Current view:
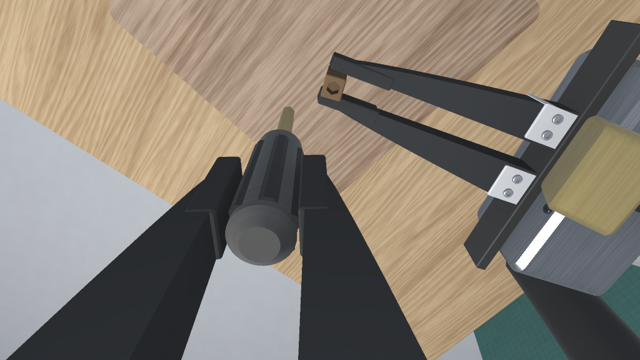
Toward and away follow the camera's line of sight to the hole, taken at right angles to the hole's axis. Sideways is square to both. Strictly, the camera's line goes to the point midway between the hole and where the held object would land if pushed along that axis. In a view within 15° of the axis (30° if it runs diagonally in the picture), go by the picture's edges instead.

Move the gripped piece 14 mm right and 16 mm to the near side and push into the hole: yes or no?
No. Tilt the gripped piece's tail end 4.6° left and 3.5° to the far side, pivoting on its tip. Turn it 4.7° counterclockwise, as seen from its tail end. Then make that move, and guide it straight in.
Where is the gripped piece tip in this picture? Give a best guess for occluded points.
(288, 112)
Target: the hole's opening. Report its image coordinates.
(333, 88)
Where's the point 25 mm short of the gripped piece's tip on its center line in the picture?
(284, 129)
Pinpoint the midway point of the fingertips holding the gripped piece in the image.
(272, 175)
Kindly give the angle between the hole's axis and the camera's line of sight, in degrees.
13.0
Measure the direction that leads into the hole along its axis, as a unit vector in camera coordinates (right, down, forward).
[0.08, -0.44, 0.90]
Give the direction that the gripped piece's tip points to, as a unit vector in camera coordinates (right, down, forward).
[-0.02, -0.41, 0.91]
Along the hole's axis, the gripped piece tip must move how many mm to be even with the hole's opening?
Can't tell exactly from nearly end-on: about 0 to 9 mm. A side view would settle it.
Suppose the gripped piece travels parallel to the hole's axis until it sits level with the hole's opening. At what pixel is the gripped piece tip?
(289, 110)
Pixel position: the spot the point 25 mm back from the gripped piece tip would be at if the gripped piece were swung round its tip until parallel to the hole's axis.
(277, 131)
